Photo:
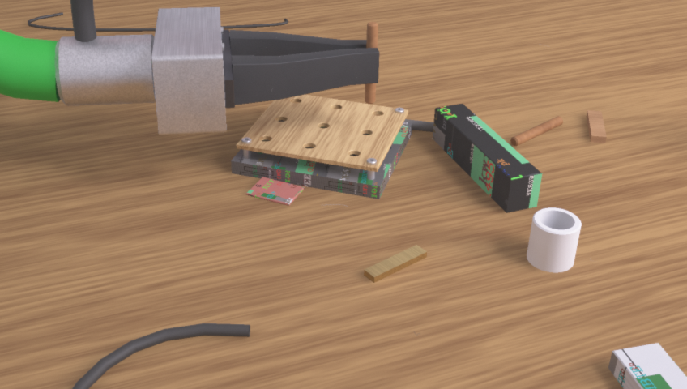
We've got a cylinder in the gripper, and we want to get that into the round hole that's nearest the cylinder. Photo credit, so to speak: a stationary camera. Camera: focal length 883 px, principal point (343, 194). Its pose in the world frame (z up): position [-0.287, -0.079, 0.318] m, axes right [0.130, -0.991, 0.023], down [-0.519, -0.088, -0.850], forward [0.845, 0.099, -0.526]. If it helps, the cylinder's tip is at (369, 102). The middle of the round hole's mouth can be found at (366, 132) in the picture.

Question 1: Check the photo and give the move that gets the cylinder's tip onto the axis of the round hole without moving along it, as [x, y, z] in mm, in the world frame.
[-0.5, 1.5, 0.0]

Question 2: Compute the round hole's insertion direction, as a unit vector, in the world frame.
[0.00, 0.00, -1.00]

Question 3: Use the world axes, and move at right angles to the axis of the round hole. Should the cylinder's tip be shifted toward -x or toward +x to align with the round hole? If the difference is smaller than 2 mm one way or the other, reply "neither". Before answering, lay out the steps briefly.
Move to the right ≈ -1.5 mm, along [0.09, -1.00, 0.00]
Move away from the viewer ≈ -0.4 mm, along [1.00, 0.09, 0.00]
x: -1.5 × 0.09 + -0.4 × 1.0 = -0.5 mm
=> neither

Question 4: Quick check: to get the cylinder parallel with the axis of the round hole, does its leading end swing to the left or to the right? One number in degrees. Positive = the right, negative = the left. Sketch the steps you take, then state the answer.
Leading end at (369, 102)
50 mm back along its center line: (372, 34)
If it were straight, that would be at (372, 35)
The difference has a component of 0.6 px to the left
At about 1.47 px/mm, that's 0.6 / 1.47 = 0.4 mm
Its top leans asin(0.4 / 50) = 0° that way
=> 0

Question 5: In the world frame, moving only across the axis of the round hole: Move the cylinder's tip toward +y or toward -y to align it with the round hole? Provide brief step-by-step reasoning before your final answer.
Move to the right ≈ -1.5 mm, along [0.09, -1.00, 0.00]
Move away from the viewer ≈ -0.4 mm, along [1.00, 0.09, 0.00]
y: -1.5 × -1.0 + -0.4 × 0.09 = 1.5 mm
=> +y

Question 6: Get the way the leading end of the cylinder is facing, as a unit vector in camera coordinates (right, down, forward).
[-0.02, 0.88, 0.48]

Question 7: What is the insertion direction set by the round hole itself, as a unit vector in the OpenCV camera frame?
[-0.02, 0.85, 0.53]

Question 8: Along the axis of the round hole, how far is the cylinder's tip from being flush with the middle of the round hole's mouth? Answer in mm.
23.7 mm

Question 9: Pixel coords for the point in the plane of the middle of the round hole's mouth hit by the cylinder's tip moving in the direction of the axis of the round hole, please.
(368, 132)

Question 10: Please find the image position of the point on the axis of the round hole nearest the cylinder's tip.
(367, 102)
